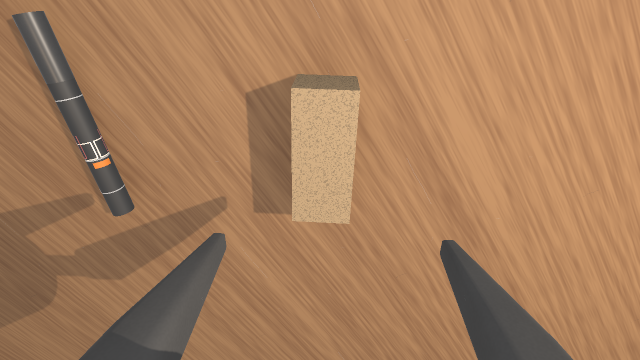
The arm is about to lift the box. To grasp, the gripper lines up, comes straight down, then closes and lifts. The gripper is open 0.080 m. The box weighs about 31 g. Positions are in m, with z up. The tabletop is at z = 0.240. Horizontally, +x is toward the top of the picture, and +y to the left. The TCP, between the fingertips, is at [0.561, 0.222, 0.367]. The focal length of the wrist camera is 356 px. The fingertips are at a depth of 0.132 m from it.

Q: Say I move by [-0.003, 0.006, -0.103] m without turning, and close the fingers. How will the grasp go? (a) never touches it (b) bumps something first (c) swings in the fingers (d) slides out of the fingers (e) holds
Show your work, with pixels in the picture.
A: Open fingertips: [261, 144] and [387, 146]
Their height above the table: 0.024 m
Way in: clear.
The fingers overlap it by 0.013 m from their tips.
Width at the pads: 0.037 m
Once gripped, the pads press on it head-on.
Weight: about 31 g
Center of mass: [323, 150], 0.006 m horizontally from the middle of where it's gripped
The pads can hold that.
Answer: e
